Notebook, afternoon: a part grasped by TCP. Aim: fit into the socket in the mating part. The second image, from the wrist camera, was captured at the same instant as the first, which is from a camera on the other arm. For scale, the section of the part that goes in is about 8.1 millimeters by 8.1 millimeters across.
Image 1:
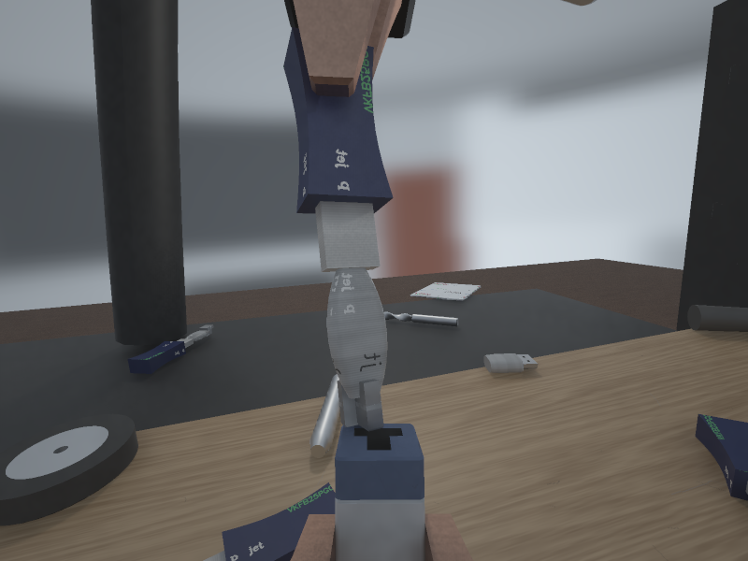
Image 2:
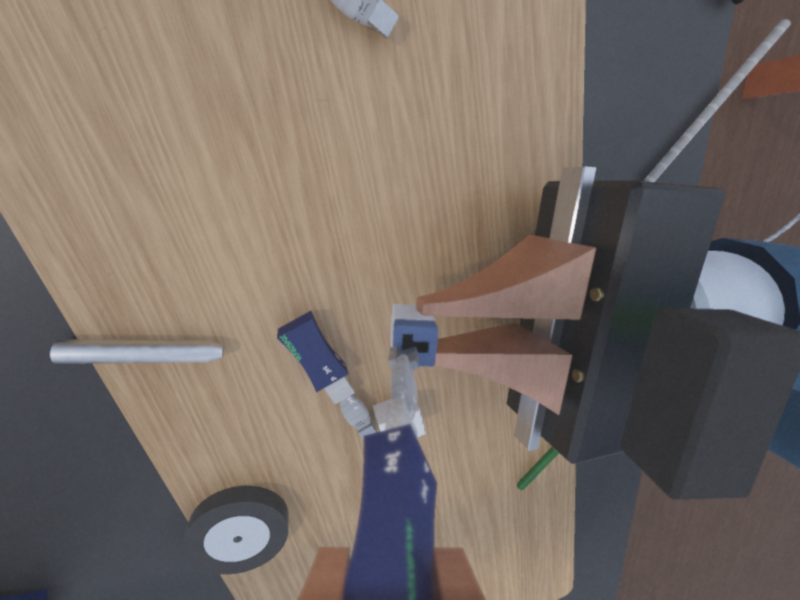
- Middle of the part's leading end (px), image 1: (367, 424)
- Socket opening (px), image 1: (378, 438)
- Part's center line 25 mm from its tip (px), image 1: (353, 296)
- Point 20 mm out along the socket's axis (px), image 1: (377, 328)
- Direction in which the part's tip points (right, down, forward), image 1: [0.11, 0.99, -0.13]
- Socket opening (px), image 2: (415, 347)
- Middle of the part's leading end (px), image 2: (405, 353)
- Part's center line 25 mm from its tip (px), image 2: (403, 402)
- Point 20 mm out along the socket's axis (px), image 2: (421, 376)
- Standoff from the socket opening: 1.2 mm
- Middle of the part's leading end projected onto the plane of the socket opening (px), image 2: (405, 351)
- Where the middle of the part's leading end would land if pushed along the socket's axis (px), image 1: (367, 431)
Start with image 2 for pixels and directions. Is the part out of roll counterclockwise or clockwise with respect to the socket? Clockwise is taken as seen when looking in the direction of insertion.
Counterclockwise
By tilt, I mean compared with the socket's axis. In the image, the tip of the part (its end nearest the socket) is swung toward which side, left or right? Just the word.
right
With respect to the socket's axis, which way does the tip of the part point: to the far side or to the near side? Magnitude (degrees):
5° to the near side
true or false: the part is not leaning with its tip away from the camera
true
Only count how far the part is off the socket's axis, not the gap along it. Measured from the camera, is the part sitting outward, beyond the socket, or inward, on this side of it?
Outward
